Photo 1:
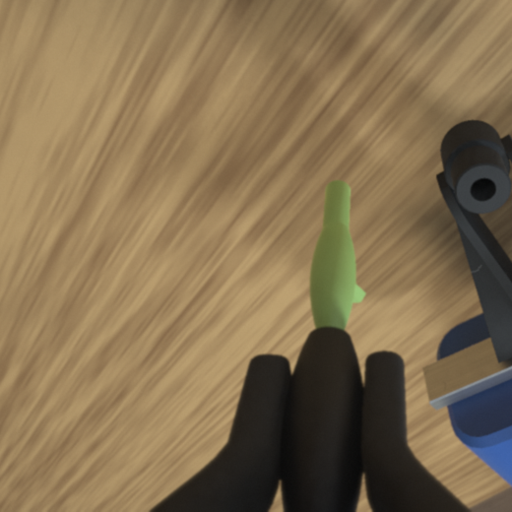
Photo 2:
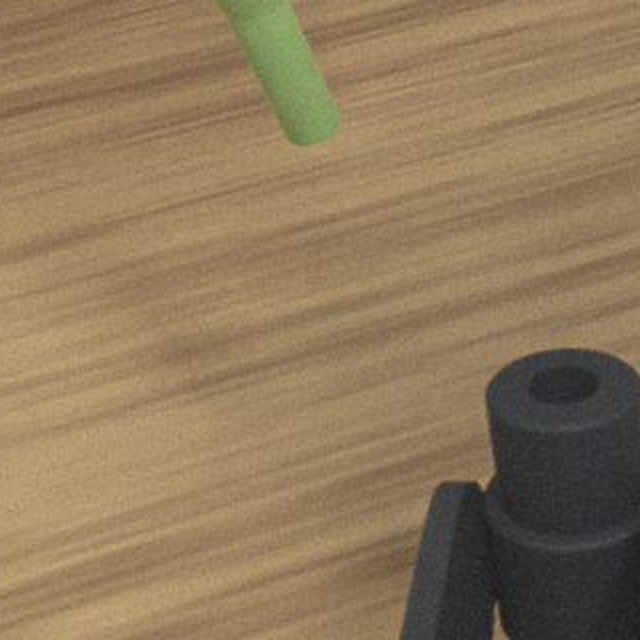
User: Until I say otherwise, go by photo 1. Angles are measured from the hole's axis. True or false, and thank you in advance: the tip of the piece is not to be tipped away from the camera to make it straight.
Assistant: False

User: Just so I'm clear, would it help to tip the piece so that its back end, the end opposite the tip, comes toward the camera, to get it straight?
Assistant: Yes

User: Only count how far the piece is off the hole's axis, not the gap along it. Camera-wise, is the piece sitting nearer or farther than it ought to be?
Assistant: nearer

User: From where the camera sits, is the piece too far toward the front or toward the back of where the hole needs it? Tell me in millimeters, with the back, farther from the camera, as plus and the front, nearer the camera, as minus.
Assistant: -10 mm

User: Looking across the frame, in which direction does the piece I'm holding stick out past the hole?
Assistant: To the left.

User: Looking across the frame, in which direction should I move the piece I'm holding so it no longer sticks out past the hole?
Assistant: To the right.
